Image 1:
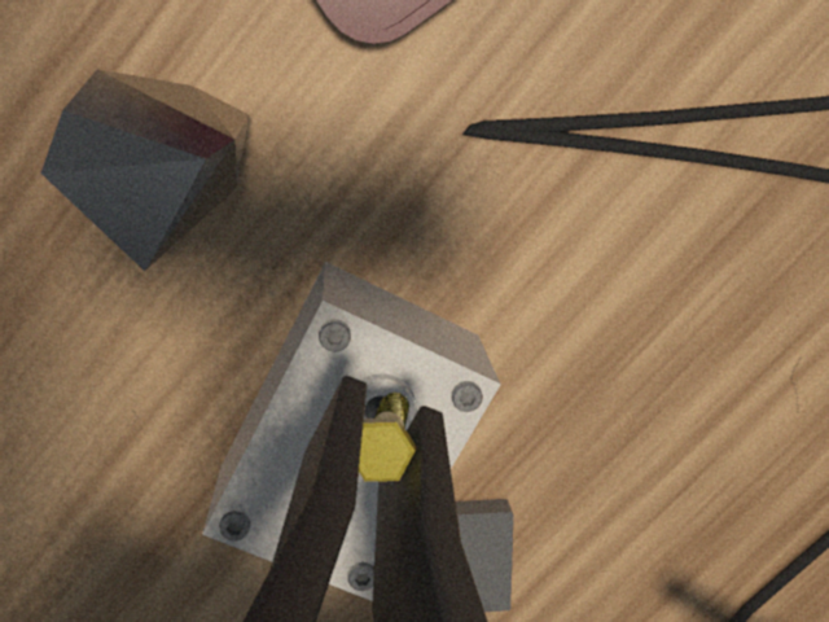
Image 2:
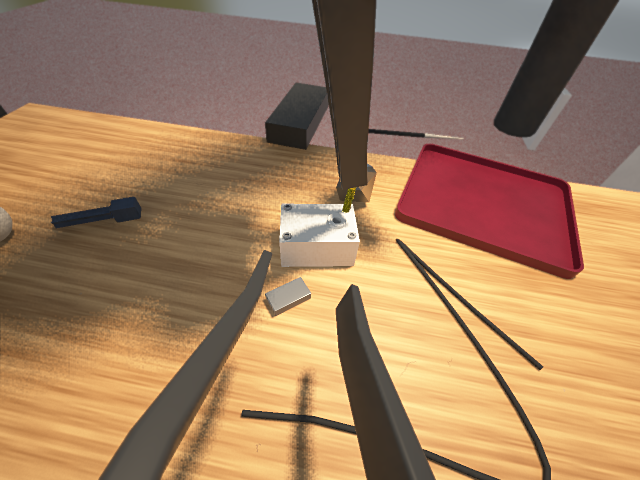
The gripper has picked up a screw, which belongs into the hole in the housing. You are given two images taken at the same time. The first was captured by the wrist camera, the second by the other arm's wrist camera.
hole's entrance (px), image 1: [381, 413]
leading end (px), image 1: [395, 406]
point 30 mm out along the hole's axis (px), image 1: [388, 484]
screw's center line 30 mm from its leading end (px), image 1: [384, 440]
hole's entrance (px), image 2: [336, 219]
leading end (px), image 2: [345, 210]
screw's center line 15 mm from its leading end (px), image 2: [350, 193]
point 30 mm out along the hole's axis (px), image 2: [340, 190]
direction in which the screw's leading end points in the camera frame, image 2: [-0.19, 0.79, 0.58]
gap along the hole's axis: 8.9 mm
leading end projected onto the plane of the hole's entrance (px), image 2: [344, 219]
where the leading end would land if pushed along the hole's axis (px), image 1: [392, 388]
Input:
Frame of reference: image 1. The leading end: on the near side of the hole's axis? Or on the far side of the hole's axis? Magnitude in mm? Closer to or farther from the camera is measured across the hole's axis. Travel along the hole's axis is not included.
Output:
near side, 5.3 mm
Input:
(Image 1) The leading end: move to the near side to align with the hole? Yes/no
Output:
no
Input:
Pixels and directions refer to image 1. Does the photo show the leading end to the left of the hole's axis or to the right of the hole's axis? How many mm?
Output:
right, 3.0 mm
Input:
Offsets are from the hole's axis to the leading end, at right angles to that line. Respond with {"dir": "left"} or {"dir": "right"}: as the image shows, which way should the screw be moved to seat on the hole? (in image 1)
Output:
{"dir": "left"}
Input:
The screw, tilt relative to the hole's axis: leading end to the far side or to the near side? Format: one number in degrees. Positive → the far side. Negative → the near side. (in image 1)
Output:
14
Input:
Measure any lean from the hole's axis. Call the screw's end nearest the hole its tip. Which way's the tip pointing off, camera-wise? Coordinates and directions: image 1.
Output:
Away from the camera.
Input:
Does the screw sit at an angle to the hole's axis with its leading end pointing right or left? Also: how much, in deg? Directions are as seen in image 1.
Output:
right, 5°
